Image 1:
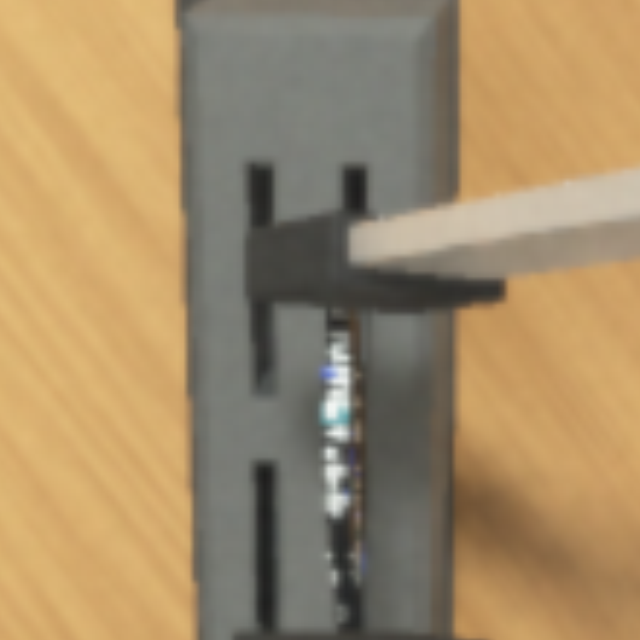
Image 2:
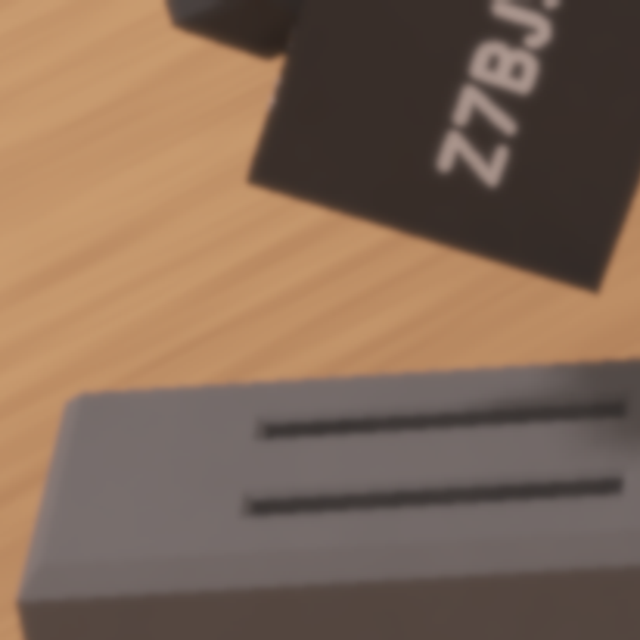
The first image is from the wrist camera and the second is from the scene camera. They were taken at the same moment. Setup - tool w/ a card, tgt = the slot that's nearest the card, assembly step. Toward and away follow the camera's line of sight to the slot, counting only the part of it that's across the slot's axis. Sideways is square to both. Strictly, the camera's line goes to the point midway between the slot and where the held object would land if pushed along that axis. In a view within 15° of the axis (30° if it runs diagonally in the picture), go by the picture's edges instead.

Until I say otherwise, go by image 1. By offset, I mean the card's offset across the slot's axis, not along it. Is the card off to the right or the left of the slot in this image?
The right
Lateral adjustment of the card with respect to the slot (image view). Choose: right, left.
Left
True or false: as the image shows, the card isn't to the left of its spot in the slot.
True
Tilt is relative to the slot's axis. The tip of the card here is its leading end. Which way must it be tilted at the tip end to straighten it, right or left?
right
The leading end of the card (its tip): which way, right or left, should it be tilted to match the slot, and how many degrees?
Right, 15°
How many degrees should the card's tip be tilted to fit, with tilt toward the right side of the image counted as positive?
15°
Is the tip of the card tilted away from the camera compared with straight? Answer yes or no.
no
